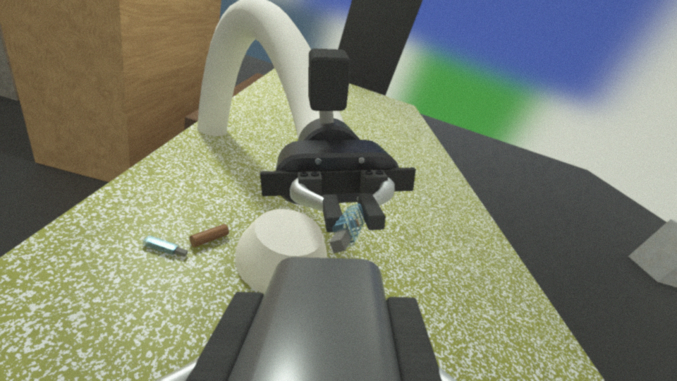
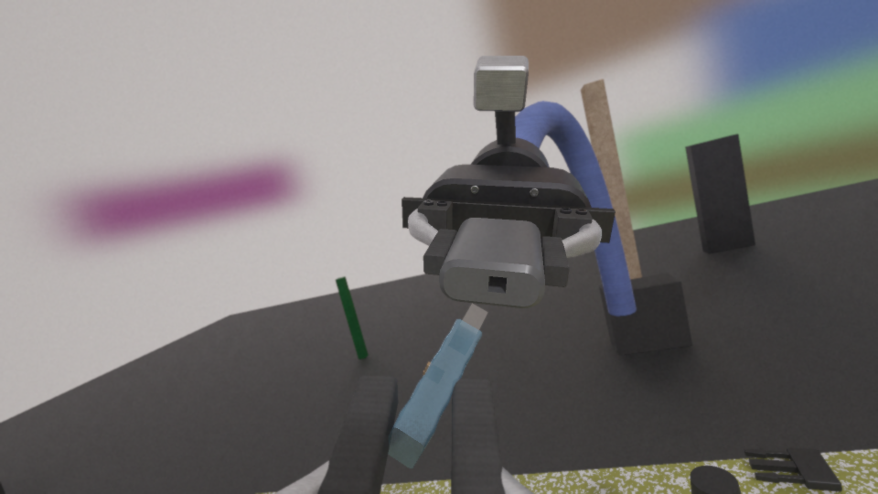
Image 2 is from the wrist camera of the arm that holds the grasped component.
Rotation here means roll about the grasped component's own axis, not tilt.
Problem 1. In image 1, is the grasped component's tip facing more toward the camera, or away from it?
Toward
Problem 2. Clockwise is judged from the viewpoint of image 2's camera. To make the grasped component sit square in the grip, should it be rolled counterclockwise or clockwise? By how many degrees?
19° counterclockwise
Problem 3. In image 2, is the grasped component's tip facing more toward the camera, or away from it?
Away
